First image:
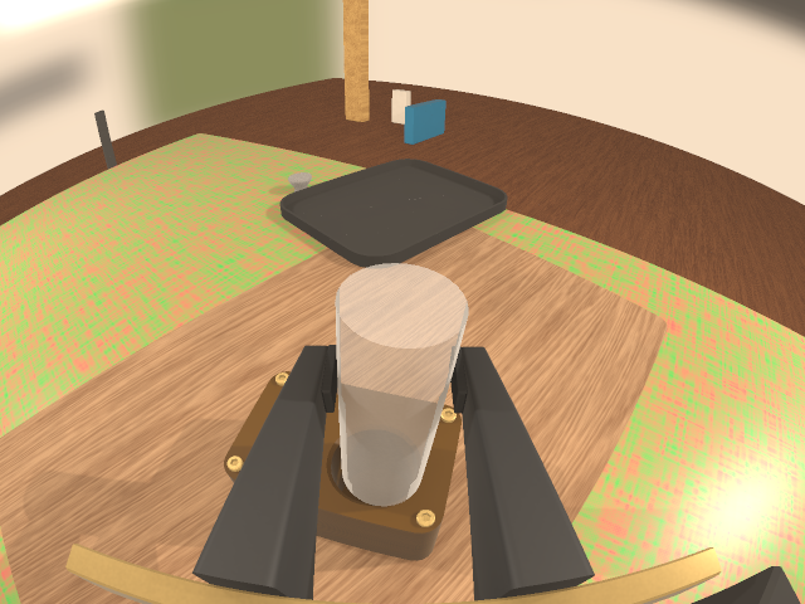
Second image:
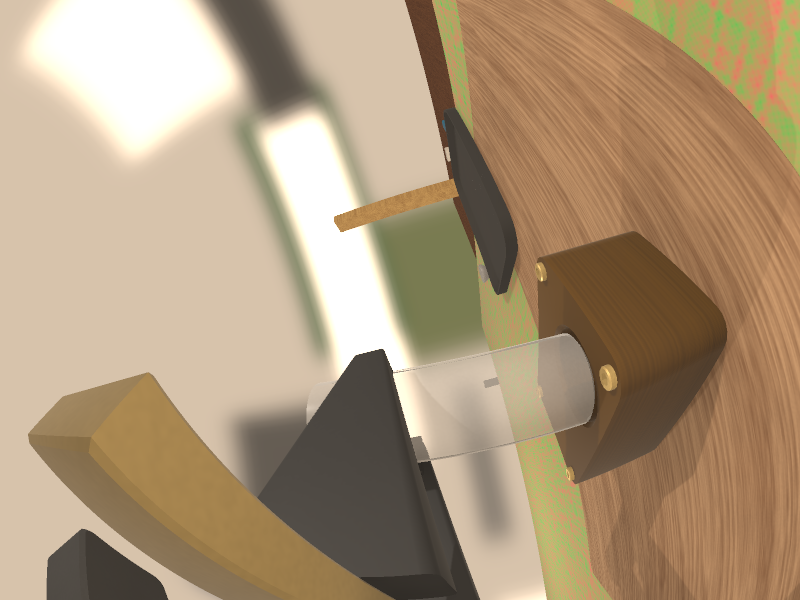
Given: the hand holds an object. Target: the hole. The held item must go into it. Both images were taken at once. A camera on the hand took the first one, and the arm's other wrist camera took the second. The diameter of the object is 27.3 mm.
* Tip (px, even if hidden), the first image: (382, 471)
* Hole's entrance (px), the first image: (373, 462)
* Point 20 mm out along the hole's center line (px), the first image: (371, 432)
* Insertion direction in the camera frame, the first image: [-0.02, 0.78, 0.62]
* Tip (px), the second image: (575, 378)
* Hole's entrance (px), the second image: (573, 376)
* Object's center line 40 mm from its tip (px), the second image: (442, 410)
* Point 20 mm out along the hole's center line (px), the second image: (513, 396)
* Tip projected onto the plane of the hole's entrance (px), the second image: (579, 376)
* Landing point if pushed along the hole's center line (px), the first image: (382, 472)
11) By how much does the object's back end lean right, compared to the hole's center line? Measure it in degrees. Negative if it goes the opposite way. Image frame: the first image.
4
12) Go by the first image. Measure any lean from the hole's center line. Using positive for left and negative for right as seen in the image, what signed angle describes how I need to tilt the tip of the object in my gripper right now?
-4°
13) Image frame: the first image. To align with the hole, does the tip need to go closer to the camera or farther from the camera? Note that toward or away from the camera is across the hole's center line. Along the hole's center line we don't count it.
Farther
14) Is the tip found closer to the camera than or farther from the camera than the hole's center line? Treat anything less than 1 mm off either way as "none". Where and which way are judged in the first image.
Closer
